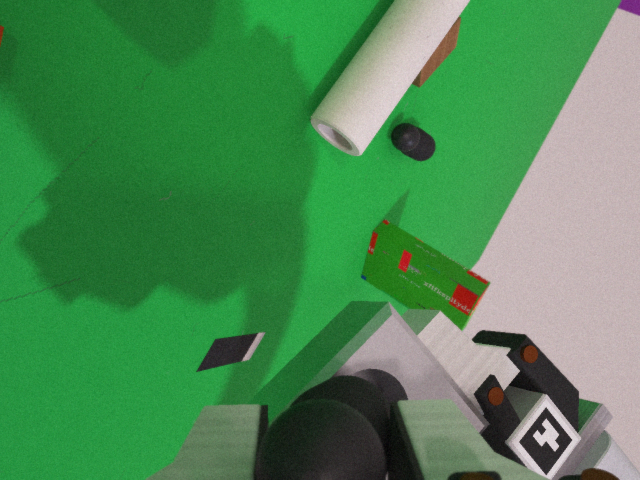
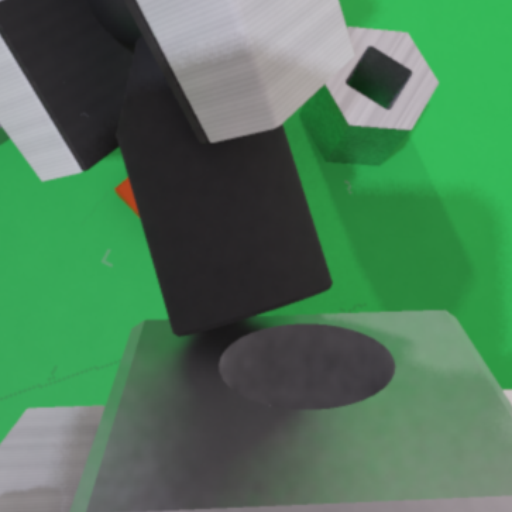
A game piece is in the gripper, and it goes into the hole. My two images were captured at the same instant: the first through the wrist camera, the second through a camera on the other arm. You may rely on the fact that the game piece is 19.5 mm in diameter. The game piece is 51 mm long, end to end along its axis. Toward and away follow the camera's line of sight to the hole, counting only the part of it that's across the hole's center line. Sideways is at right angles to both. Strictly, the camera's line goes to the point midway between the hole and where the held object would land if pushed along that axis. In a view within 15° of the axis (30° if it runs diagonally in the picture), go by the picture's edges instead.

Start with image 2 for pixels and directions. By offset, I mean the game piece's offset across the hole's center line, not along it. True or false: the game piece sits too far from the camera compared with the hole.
True
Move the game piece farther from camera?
No
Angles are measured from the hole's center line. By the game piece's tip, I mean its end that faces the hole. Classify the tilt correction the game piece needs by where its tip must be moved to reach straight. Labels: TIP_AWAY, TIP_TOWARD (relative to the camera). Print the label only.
TIP_AWAY
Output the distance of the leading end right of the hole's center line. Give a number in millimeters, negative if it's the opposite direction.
-6
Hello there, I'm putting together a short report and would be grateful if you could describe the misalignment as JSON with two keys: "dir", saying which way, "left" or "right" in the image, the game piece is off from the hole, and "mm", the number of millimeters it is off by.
{"dir": "left", "mm": 6}
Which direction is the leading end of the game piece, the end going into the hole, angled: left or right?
right
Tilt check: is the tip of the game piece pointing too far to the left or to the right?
right
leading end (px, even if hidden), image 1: (347, 422)
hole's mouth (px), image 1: (370, 413)
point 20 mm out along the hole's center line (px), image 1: (413, 435)
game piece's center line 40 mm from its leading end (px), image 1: (323, 462)
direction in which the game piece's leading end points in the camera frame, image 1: [0.13, 0.20, 0.97]
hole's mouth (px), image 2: (306, 361)
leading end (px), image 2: (254, 312)
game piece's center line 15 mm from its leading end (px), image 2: (218, 190)
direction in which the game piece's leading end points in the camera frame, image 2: [0.30, 0.95, -0.12]
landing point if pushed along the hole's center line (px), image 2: (255, 345)
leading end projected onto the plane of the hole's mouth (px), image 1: (340, 417)
